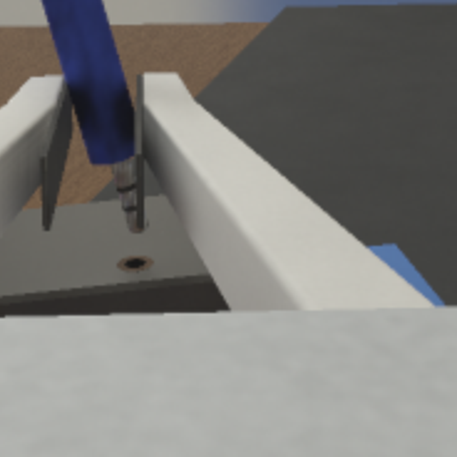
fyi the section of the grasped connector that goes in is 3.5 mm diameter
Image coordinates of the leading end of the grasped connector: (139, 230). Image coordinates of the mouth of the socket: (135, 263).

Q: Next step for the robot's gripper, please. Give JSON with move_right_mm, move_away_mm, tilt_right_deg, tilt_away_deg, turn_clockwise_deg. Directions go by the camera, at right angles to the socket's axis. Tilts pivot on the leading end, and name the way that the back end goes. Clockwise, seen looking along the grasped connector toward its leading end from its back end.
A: {"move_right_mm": -1.3, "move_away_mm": -2.0, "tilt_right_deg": 11, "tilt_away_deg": -2, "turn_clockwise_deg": 0}

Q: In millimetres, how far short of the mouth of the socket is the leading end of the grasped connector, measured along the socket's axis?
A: 5 mm

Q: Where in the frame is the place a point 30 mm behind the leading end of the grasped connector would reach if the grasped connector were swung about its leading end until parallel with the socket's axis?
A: (124, 59)

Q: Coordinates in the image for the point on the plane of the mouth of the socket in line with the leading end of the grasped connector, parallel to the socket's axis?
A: (142, 257)

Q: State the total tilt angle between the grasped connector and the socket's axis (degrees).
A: 11 deg
